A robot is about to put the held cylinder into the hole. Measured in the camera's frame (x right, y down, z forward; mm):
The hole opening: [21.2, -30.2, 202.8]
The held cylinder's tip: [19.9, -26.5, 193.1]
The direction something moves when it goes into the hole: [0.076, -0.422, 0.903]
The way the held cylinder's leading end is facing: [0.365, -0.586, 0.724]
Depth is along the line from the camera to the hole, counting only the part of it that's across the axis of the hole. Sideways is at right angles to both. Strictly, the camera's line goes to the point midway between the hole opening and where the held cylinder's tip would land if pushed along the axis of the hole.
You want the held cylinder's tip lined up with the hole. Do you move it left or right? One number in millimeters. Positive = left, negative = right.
-0.5

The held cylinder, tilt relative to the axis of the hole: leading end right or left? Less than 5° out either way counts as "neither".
Right

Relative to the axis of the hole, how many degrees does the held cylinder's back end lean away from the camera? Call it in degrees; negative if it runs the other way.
12

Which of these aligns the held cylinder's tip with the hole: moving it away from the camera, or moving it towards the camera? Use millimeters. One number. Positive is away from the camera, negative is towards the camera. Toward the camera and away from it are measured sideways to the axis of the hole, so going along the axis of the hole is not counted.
0.8
